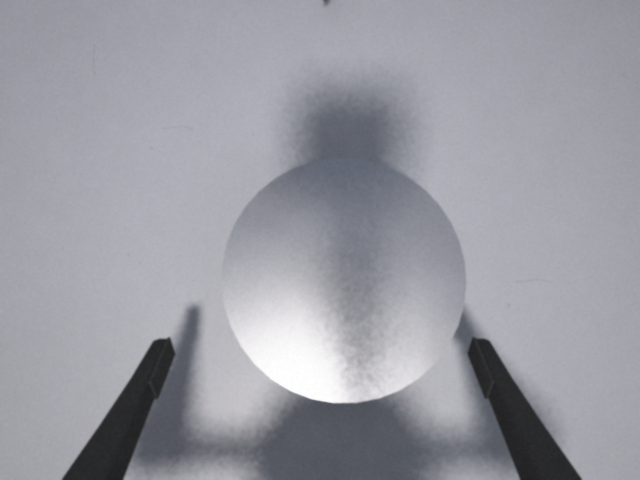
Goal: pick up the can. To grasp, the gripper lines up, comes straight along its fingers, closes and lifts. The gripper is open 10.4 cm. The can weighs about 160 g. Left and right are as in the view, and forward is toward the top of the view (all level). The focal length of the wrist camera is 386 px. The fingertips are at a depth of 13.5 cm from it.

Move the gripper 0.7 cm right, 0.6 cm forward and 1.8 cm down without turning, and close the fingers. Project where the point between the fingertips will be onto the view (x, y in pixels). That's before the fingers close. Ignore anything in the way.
[339, 327]

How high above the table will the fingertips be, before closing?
1.1 cm

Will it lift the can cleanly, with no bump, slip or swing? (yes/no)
yes
